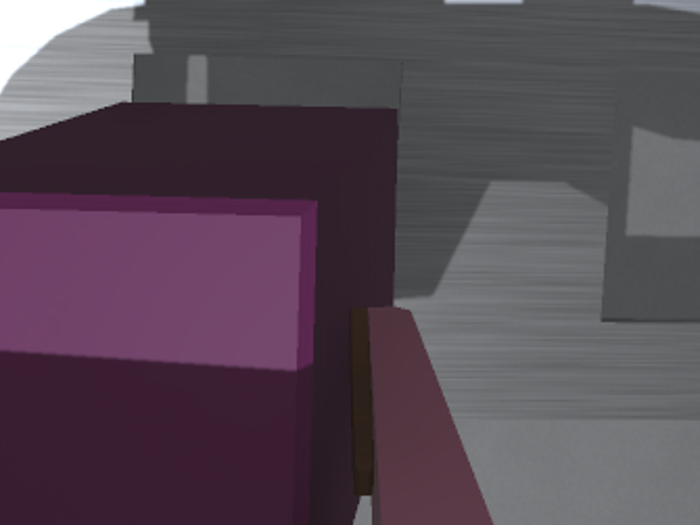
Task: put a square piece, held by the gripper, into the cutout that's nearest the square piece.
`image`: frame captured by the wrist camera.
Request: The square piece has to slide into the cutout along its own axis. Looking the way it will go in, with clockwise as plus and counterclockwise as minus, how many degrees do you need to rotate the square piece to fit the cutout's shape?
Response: +1.8°

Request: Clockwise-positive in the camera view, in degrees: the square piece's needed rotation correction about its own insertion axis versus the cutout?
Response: 1.8°

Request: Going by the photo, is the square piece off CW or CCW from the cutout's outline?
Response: It's off 1.8° CCW.

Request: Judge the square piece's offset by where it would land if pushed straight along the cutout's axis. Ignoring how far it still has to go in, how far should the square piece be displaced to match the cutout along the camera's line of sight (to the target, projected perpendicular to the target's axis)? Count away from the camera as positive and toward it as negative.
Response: -4.6 mm

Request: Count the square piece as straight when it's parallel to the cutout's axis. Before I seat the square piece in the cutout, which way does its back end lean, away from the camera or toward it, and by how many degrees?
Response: Toward the camera, by 6.3 degrees.

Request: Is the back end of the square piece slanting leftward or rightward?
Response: It slants leftward.

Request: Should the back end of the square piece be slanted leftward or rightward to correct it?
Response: It should be slanted rightward.
